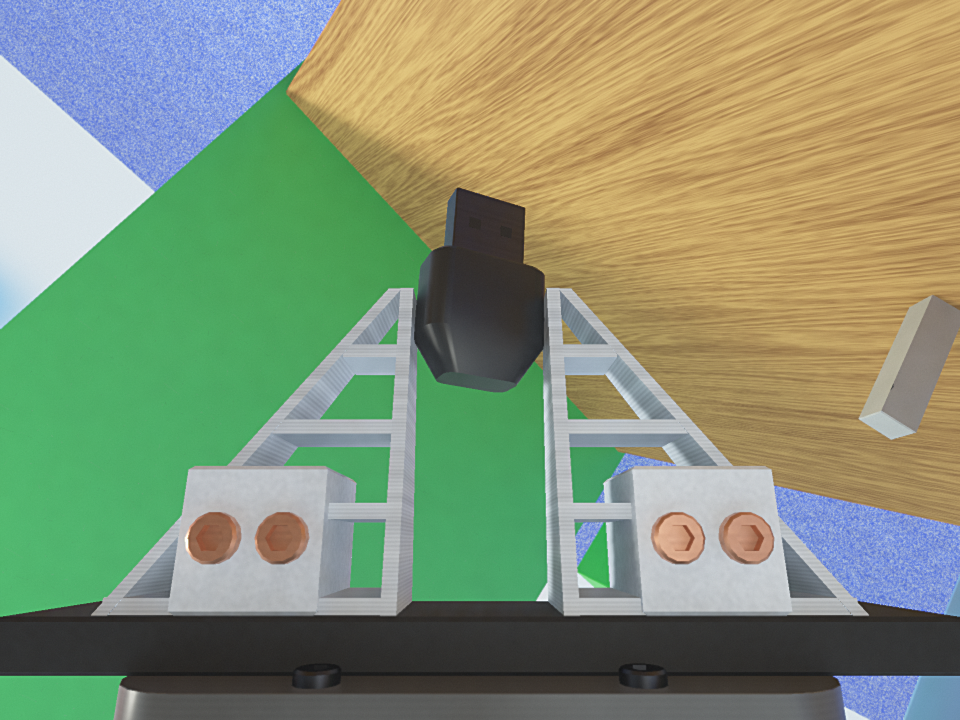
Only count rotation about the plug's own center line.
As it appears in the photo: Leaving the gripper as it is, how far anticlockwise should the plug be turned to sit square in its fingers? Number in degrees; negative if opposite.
23

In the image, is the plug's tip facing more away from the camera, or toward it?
Away

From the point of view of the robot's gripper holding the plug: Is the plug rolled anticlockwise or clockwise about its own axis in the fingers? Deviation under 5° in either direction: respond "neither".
Clockwise
